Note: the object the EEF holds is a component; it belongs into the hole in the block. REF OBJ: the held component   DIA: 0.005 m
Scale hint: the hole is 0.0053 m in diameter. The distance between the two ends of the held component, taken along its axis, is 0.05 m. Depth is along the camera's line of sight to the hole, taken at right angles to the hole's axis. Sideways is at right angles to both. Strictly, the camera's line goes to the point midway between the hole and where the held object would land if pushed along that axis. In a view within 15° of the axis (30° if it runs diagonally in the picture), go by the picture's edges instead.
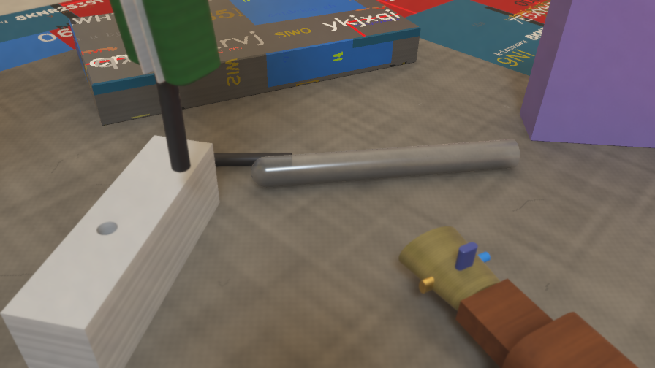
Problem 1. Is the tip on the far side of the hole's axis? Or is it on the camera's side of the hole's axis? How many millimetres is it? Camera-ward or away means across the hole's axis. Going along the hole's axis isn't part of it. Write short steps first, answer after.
Tip at (181, 168), hole at (107, 228)
Gap along the axis ≈ 10.9 mm
Pushed straight in, it lands at (186, 199)
Its miss has a component of 10.9 px away from the camera
Scale that way ≈ 2.31 px/mm
Offset = 10.9 / 2.31 = 4.7 mm
=> 4.7 mm to the far side
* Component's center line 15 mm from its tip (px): (173, 119)
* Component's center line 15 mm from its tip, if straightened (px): (173, 119)
